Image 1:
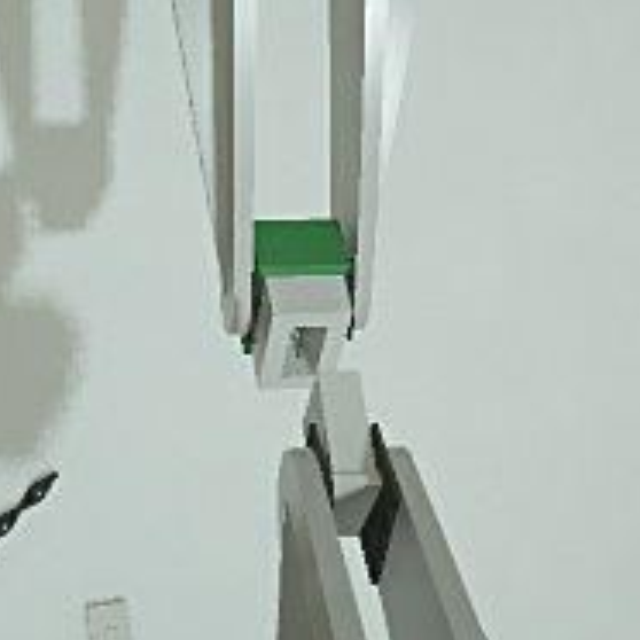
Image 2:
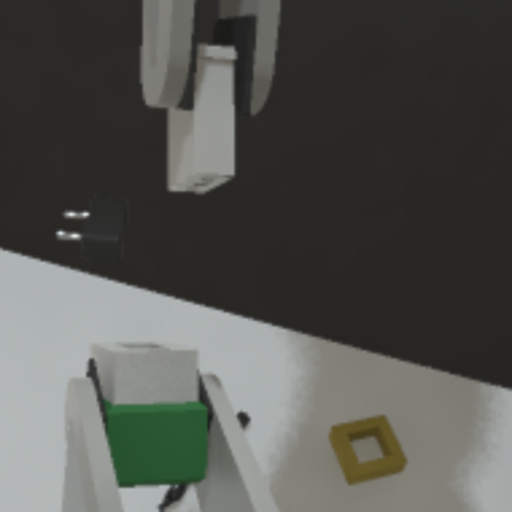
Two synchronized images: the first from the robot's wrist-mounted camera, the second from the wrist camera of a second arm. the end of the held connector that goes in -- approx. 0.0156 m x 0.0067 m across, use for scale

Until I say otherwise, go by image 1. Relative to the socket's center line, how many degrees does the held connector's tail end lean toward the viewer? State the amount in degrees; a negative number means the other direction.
-1.7
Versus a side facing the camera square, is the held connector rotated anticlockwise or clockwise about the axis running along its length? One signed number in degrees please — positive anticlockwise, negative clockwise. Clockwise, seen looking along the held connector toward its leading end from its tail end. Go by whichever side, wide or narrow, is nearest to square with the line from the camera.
-14.9
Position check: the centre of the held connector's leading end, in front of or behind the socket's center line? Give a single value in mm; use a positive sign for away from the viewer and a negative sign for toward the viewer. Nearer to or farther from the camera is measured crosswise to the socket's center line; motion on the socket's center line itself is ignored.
-25.5
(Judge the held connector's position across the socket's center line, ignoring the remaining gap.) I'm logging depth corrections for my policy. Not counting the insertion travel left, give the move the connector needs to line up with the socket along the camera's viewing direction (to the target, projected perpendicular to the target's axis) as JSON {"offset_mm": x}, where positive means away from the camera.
{"offset_mm": 25.5}
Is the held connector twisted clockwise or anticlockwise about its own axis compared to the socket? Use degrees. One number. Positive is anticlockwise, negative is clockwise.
0.0
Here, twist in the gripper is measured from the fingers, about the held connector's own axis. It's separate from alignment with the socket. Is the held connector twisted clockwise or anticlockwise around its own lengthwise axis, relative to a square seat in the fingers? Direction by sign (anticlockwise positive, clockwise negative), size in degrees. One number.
0.0
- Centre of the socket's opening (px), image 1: [303, 352]
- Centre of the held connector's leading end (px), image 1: [329, 395]
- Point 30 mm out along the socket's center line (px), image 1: [330, 482]
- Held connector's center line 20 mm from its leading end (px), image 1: [345, 505]
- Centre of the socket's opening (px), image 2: [141, 346]
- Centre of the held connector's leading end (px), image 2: [200, 184]
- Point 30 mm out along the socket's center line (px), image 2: [139, 191]
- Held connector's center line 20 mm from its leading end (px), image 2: [198, 69]
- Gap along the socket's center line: 28.2 mm
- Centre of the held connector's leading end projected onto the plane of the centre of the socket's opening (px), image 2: [202, 355]
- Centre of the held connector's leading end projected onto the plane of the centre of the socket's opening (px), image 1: [300, 267]
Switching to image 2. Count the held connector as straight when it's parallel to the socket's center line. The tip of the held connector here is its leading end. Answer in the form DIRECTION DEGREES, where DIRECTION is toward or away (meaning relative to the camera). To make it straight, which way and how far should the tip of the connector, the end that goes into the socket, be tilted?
away 3.0
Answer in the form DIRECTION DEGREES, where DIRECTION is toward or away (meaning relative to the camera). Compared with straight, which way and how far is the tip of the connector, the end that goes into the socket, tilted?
toward 3.0
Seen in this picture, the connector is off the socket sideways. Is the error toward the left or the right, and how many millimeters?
Toward the right, 10.9 mm
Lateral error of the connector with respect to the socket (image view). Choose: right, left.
Right
